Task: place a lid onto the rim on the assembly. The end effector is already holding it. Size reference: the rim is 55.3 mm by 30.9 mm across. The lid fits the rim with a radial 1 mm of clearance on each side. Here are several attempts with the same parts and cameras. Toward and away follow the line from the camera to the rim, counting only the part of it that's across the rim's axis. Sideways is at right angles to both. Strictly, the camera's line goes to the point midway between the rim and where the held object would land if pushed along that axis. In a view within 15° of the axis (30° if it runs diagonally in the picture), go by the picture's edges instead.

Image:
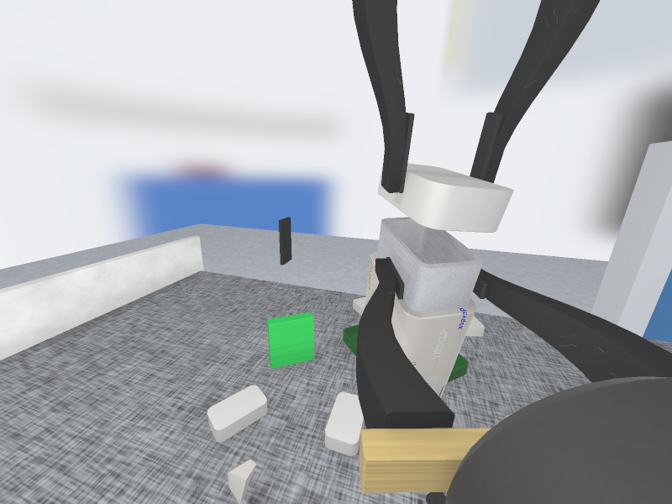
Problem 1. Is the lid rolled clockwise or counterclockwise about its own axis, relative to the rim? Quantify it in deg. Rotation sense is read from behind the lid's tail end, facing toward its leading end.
0.0°
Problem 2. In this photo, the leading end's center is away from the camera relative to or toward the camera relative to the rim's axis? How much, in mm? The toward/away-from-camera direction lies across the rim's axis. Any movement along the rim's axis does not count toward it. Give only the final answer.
Away, 3 mm
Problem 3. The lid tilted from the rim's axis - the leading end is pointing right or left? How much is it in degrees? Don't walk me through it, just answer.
Left, 3.7°
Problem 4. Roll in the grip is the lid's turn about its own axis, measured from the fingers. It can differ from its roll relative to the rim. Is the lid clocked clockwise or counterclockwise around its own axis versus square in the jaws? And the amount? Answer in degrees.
Counterclockwise, 0.2°
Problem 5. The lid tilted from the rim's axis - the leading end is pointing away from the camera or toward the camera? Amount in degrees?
Toward, 5.7°
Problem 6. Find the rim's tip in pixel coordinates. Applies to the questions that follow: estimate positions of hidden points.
[425, 237]
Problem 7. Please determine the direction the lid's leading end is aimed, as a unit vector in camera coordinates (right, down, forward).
[-0.12, 0.89, 0.43]

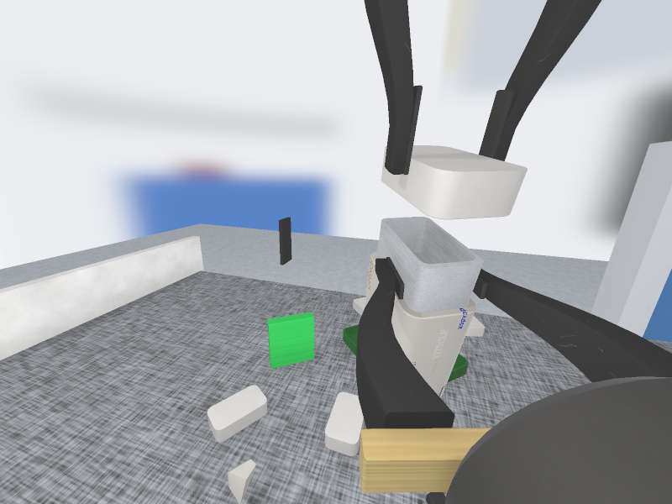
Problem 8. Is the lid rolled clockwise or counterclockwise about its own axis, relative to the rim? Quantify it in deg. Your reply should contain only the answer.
0.0°
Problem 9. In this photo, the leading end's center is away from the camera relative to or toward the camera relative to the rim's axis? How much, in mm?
0 mm
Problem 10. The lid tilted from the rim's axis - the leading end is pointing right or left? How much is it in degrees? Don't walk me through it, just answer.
0.0°
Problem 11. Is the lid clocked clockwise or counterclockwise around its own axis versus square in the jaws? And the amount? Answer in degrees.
0.0°
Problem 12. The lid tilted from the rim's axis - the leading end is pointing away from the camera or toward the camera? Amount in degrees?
0.0°
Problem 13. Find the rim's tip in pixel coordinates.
[425, 237]
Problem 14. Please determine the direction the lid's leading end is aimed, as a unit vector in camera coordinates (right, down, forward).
[-0.03, 0.87, 0.49]

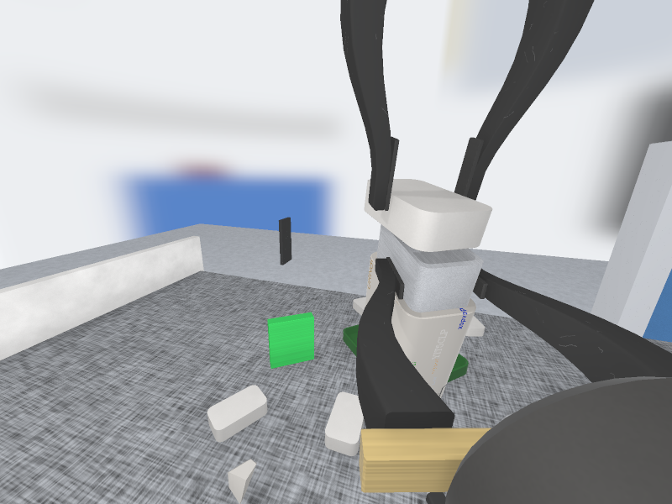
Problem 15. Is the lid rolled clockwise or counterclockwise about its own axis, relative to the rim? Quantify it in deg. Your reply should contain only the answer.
Counterclockwise, 7.0°
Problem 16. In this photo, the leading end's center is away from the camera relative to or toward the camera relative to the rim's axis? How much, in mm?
Away, 4 mm
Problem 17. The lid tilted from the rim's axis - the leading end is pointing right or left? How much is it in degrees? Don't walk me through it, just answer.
Left, 1.1°
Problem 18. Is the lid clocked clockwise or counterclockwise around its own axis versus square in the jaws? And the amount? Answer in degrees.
Counterclockwise, 7.0°
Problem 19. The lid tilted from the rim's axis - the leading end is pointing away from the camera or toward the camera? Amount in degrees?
Toward, 3.3°
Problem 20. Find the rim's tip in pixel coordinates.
[425, 237]
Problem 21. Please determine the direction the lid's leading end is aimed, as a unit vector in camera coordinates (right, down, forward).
[-0.06, 0.89, 0.45]

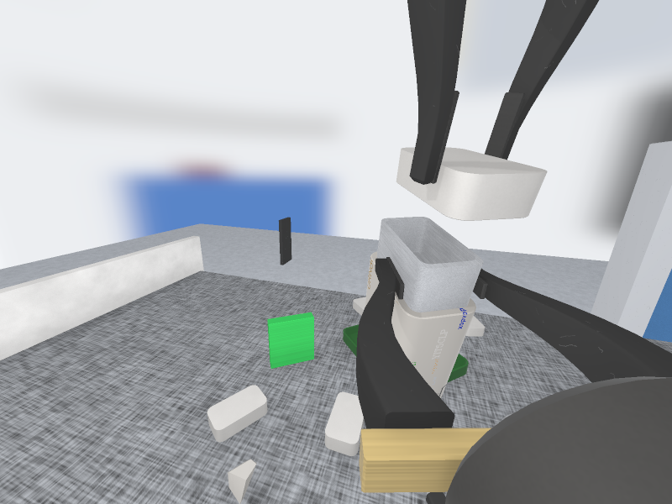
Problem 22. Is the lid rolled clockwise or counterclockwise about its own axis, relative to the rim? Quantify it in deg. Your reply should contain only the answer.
Clockwise, 0.3°
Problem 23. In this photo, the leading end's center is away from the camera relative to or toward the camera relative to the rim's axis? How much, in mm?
Away, 5 mm
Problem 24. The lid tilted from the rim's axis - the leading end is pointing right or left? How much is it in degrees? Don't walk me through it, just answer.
Right, 0.1°
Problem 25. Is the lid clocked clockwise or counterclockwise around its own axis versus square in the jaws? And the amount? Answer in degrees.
Clockwise, 21.8°
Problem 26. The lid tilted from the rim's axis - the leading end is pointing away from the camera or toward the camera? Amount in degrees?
0.0°
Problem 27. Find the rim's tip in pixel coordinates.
[425, 237]
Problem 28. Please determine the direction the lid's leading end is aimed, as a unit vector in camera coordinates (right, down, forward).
[-0.02, 0.87, 0.49]

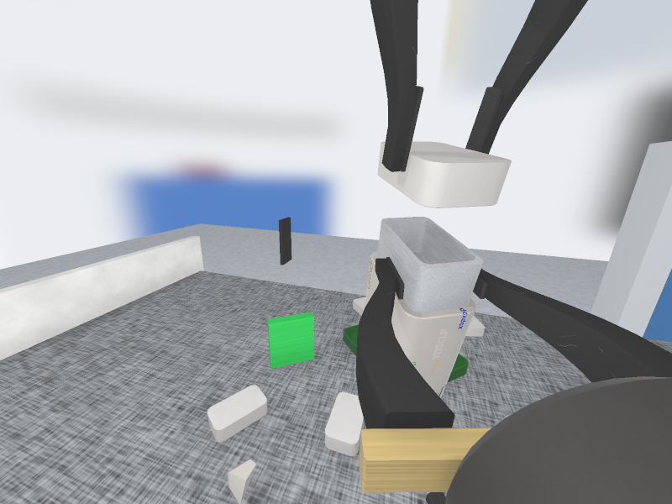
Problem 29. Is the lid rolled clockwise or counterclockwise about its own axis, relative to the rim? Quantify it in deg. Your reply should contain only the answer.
Counterclockwise, 0.4°
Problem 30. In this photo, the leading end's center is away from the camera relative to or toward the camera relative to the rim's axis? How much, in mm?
Away, 9 mm
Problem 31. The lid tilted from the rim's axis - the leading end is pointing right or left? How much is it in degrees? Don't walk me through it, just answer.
0.0°
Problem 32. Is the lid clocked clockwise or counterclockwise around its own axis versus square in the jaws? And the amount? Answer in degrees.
Clockwise, 9.8°
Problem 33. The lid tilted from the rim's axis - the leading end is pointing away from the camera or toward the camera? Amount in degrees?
0.0°
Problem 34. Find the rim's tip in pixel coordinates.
[425, 237]
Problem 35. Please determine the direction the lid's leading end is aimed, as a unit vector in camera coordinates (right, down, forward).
[-0.03, 0.87, 0.49]

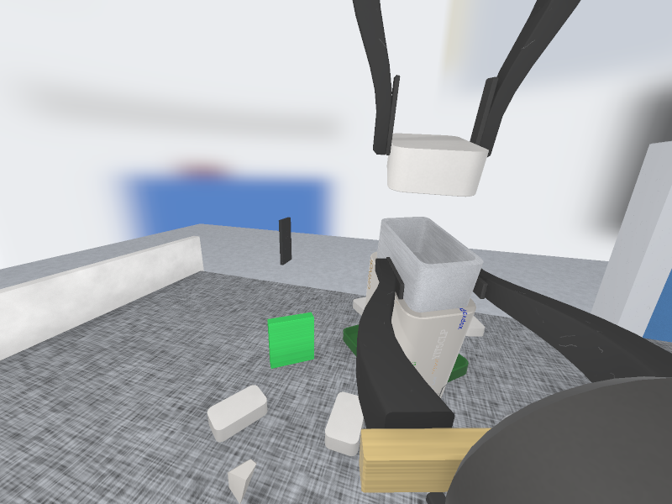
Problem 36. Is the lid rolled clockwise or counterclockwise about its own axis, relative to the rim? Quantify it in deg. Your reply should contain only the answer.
Clockwise, 20.5°
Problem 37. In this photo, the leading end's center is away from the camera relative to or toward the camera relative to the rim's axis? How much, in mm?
Away, 12 mm
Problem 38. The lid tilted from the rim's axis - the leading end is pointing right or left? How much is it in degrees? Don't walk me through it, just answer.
0.0°
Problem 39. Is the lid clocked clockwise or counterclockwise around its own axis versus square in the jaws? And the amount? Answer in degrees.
Clockwise, 3.5°
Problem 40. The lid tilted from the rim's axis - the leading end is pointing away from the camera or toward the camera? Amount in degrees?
0.0°
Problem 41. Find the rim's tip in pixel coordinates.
[425, 237]
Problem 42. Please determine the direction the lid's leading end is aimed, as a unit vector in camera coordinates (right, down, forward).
[-0.03, 0.87, 0.49]

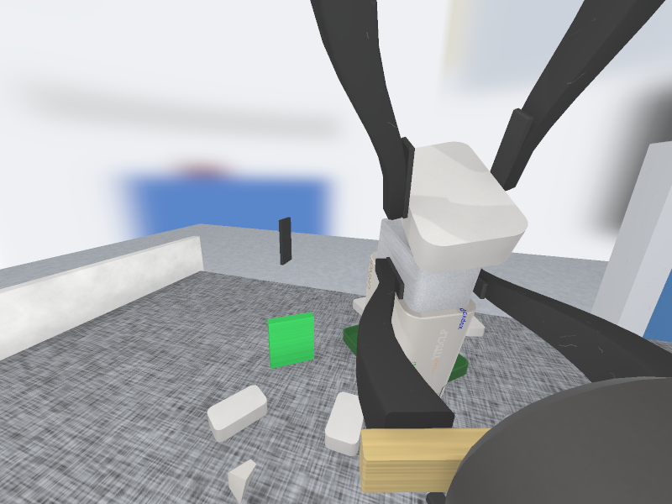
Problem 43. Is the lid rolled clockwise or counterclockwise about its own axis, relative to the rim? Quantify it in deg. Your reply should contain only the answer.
Clockwise, 7.3°
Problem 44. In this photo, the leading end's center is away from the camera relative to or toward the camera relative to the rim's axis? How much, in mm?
Toward, 7 mm
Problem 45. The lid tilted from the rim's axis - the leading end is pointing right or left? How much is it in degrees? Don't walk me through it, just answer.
Right, 0.5°
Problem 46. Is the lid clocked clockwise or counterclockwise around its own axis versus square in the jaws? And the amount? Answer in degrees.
Clockwise, 7.3°
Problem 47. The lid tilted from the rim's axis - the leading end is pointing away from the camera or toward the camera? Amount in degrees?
Away, 24.1°
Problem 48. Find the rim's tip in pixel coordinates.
[425, 237]
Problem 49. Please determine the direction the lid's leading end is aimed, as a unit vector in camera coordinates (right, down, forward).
[0.15, 0.61, 0.78]

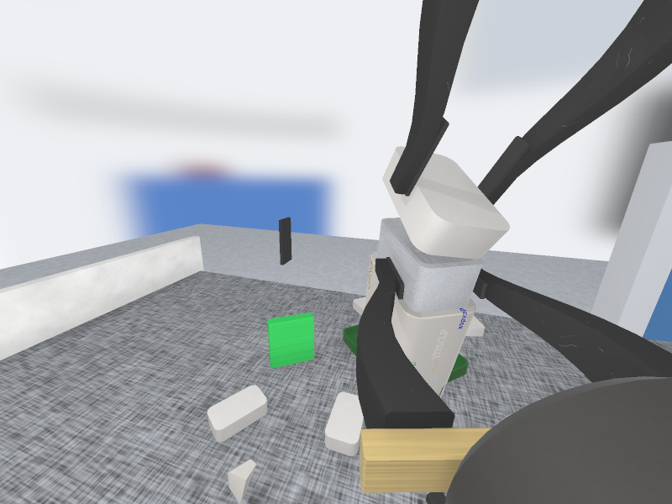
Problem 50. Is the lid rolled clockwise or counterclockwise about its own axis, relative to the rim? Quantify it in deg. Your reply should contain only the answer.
Clockwise, 0.7°
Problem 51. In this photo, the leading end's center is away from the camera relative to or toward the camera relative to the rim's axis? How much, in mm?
Away, 2 mm
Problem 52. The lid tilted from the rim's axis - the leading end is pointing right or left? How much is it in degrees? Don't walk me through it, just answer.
Left, 18.5°
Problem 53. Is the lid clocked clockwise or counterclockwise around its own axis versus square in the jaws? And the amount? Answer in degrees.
0.0°
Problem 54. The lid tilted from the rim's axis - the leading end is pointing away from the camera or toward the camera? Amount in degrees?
Away, 9.7°
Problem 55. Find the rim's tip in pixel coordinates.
[425, 237]
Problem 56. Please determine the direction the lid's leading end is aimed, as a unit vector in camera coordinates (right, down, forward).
[-0.26, 0.67, 0.69]
